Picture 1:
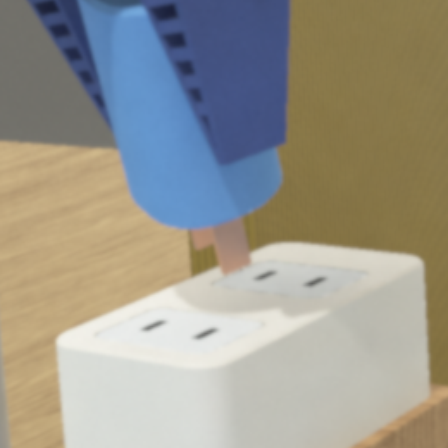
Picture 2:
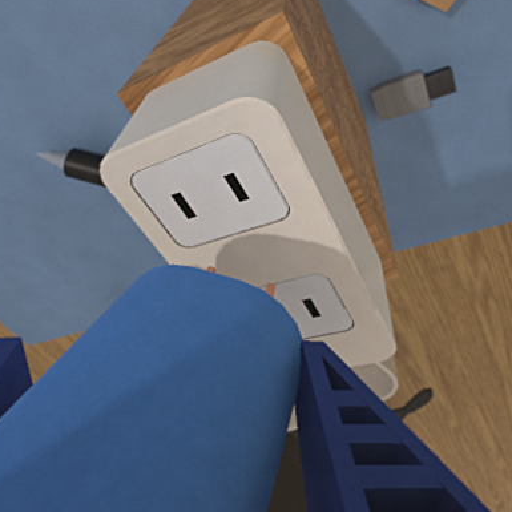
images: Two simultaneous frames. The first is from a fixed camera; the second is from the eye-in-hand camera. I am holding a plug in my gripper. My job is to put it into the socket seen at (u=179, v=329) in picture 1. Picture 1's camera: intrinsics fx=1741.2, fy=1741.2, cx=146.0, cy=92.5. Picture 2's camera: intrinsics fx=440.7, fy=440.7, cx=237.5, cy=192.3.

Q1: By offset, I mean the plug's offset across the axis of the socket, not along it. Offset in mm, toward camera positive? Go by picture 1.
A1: -13 mm
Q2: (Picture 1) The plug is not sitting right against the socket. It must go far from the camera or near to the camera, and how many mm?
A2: Near to the camera, by 13 mm.
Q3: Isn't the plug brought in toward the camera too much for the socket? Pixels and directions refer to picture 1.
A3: No
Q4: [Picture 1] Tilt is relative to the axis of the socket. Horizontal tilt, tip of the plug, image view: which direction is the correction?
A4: Left
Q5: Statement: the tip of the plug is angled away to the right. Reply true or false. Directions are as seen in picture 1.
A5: true
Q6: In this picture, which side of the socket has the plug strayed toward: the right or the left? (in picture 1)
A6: It has strayed toward the right.
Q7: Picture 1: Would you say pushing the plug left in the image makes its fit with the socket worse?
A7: No
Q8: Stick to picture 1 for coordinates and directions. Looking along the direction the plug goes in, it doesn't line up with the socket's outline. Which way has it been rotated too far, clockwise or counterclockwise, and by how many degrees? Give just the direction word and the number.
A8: clockwise 30.8
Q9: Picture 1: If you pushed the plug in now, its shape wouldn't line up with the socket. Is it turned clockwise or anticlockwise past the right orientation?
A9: It's turned clockwise past it.
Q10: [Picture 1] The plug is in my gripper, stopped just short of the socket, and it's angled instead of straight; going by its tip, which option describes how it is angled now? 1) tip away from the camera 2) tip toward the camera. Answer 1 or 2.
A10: 1
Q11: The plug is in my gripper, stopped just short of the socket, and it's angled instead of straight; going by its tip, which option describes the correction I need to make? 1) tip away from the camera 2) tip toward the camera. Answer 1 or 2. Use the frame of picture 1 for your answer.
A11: 2
